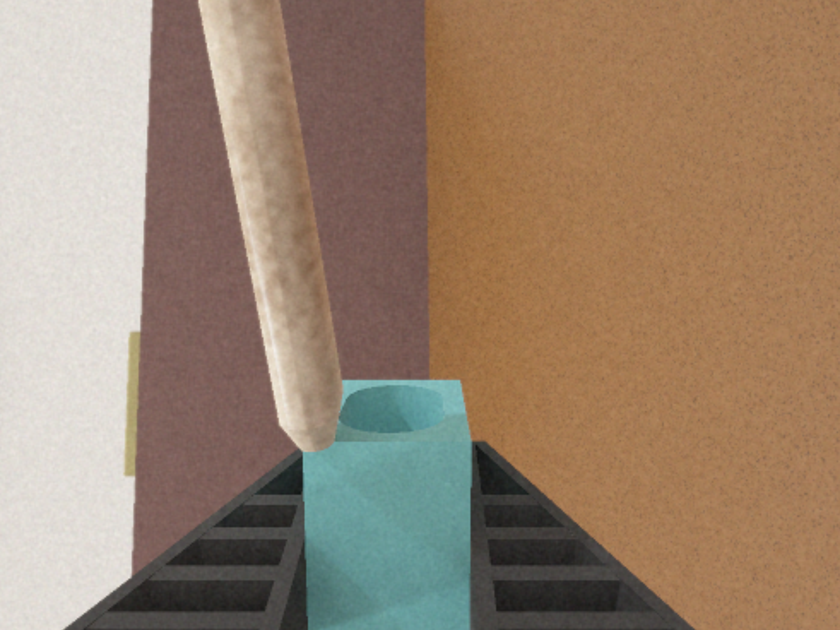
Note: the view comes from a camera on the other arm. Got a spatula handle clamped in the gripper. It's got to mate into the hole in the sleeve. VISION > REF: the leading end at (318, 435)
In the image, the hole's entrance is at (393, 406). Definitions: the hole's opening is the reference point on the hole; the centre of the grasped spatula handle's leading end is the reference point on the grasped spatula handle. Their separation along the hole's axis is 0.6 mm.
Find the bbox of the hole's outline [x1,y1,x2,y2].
[338, 385, 444, 432]
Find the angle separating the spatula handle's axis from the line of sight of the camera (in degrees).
66°
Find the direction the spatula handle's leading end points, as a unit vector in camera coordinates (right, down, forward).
[0.12, 0.97, 0.23]
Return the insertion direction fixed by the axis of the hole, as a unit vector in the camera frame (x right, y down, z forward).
[0.00, 0.99, 0.14]
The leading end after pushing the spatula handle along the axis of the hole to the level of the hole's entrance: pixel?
(318, 440)
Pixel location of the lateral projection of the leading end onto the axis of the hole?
(393, 401)
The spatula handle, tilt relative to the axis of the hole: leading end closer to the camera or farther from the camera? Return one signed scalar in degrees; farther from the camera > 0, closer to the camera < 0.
+5
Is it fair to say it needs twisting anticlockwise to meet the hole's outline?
No
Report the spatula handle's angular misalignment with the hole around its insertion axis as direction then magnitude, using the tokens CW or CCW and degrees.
CCW 4
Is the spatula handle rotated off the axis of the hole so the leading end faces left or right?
Right
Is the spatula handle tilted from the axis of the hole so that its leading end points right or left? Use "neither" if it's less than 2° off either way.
Right
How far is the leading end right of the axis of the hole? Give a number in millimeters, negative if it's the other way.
-9.6
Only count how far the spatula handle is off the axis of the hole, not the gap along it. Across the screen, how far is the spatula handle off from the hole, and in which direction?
9.6 mm to the left
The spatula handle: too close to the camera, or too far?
Too close
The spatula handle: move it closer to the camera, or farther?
Farther
